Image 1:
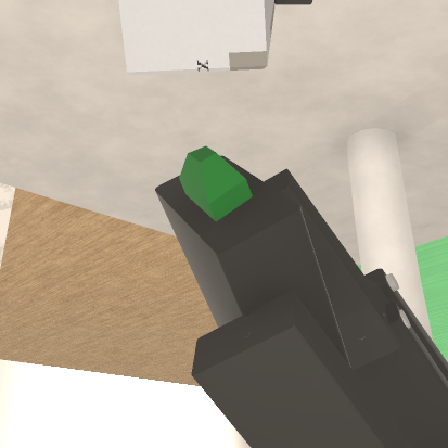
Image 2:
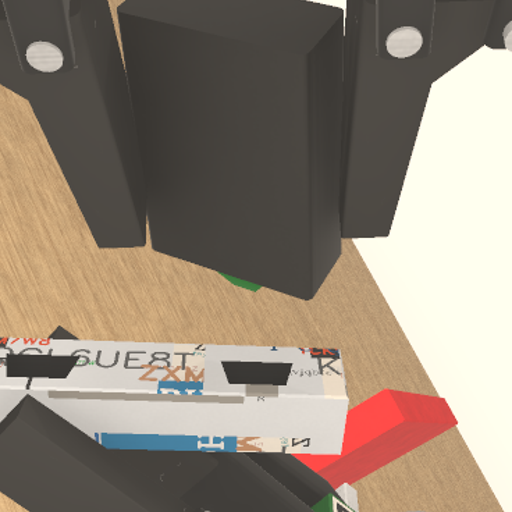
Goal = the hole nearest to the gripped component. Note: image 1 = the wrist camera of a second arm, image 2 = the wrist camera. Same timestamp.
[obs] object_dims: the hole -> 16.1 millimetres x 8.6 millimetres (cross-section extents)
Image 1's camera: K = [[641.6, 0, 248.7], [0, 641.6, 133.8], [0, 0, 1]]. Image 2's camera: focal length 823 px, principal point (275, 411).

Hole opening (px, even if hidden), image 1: (222, 47)
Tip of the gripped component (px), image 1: (202, 153)
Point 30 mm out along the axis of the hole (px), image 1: (233, 214)
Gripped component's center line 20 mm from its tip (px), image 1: (238, 244)
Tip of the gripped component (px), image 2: (248, 283)
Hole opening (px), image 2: (257, 373)
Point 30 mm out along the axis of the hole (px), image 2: (265, 247)
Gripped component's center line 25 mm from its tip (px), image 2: (241, 184)
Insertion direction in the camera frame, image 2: [-0.06, 0.79, 0.61]
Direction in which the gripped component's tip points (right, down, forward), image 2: [0.03, 0.60, 0.80]
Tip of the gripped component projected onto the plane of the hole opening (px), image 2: (244, 359)
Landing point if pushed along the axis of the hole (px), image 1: (193, 46)
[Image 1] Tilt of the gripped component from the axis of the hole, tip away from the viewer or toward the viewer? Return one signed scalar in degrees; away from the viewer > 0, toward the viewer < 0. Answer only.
-3.8
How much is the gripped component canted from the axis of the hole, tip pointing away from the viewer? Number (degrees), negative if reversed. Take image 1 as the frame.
-3.8
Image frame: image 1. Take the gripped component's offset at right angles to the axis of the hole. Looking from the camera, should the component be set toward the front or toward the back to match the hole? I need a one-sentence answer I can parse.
It should be set toward the front.
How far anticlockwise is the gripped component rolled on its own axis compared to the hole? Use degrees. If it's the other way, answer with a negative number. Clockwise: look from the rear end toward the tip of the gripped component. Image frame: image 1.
-28.0
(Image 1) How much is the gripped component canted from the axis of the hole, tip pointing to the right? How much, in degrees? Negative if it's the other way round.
-15.6
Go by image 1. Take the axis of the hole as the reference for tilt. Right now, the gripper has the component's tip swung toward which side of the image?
Left
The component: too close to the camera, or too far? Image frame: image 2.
Too far
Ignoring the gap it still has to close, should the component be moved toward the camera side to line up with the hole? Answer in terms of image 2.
Yes
